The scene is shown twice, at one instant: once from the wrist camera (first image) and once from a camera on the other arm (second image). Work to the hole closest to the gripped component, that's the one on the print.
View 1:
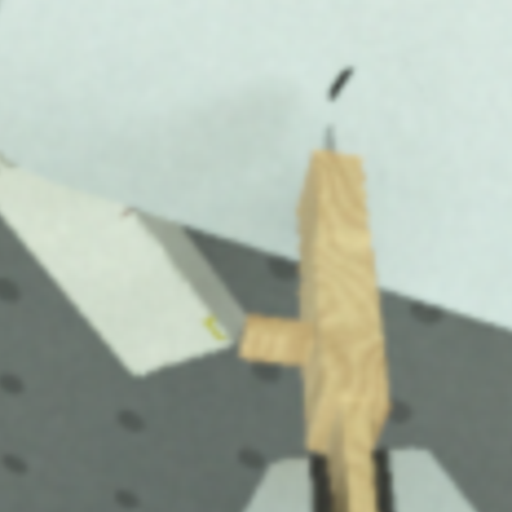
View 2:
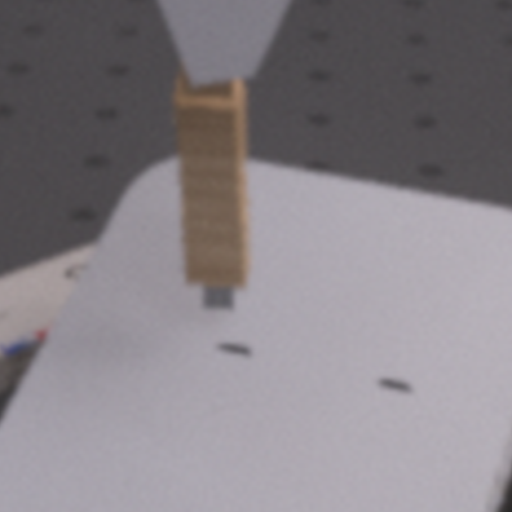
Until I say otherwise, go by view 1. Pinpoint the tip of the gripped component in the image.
(325, 139)

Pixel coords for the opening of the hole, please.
(339, 83)

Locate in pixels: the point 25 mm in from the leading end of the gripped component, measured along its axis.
(337, 294)

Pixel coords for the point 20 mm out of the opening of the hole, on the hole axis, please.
(348, 211)

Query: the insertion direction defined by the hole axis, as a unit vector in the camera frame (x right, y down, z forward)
[-0.05, -0.87, 0.49]

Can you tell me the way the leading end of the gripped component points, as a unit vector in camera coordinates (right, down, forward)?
[-0.06, -0.82, 0.57]

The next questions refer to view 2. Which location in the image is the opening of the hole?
(234, 348)

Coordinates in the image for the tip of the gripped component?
(219, 307)

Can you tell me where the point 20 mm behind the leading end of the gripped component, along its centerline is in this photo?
(214, 213)

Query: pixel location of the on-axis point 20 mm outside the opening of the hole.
(218, 260)

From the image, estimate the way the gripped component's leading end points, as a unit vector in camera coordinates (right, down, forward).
[0.04, 0.58, 0.81]

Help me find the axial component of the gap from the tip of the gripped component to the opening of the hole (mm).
7.7

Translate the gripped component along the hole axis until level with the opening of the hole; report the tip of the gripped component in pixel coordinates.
(225, 340)

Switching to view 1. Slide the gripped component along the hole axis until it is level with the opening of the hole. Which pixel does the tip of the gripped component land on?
(322, 92)

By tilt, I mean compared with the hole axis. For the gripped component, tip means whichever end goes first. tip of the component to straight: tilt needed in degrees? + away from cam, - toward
-5°

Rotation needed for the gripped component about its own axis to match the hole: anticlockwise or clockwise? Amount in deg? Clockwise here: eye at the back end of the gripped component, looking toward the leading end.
Can't tell exactly from this view: somewhere between 42° clockwise and 10° clockwise. I'd look again from closer, or from another side.

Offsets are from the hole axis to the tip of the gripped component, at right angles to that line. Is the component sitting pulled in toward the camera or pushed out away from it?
Pushed out away from the camera, 1.1 mm.

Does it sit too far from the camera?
Yes.

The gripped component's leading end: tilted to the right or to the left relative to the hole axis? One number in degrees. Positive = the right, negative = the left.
-1

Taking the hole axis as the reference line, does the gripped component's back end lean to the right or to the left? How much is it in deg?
1° right
